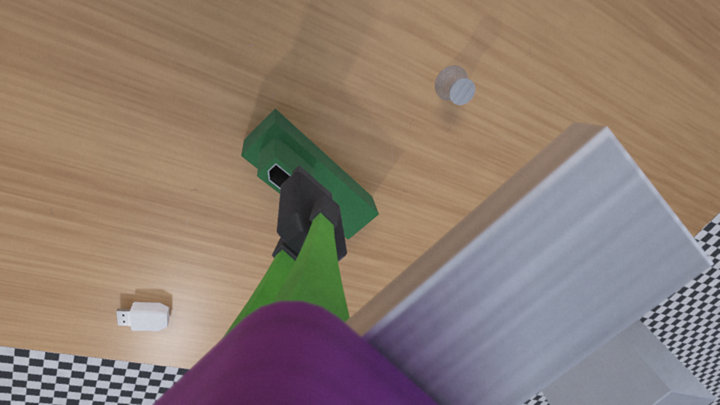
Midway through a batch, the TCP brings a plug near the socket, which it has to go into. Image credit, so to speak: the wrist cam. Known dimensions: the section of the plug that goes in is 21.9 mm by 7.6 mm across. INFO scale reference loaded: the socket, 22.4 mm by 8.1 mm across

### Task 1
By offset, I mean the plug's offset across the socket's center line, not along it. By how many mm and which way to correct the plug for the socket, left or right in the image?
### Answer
10.8 mm left
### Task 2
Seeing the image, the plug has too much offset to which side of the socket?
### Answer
The right
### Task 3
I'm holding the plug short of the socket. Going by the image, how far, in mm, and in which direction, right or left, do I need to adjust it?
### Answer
10.8 mm, left
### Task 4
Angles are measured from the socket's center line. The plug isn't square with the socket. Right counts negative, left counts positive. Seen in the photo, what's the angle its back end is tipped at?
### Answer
3°
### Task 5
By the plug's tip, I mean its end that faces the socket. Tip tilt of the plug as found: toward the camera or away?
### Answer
As found, the tip is tilted 2° away from the camera.
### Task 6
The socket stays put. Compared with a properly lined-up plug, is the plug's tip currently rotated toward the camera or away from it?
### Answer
The tip is rotated 2° away from the camera.
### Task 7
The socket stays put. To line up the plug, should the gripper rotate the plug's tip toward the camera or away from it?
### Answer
Rotate the tip 2° toward the camera.
